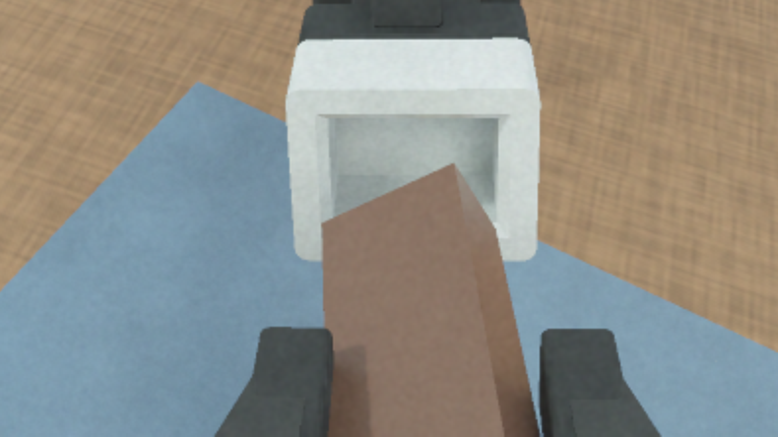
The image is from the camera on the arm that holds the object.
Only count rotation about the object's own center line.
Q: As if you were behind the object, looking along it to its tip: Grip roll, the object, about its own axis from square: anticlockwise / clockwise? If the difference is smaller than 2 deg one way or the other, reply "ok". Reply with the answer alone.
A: anticlockwise
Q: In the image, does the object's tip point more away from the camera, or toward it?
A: away
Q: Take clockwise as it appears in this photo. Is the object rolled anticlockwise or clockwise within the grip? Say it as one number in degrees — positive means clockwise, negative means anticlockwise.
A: -26
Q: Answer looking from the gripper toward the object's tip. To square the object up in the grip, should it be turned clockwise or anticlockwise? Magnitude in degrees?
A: clockwise, 26 deg
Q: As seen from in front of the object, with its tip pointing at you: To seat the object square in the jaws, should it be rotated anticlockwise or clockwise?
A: anticlockwise
